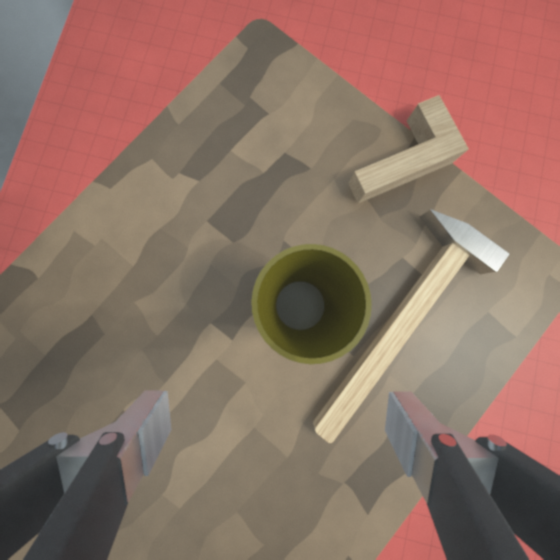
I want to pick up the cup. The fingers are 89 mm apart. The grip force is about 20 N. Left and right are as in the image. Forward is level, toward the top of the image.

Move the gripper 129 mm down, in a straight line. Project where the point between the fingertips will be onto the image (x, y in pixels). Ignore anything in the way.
[278, 357]

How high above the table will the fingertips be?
21 mm

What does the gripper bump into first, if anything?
Nothing
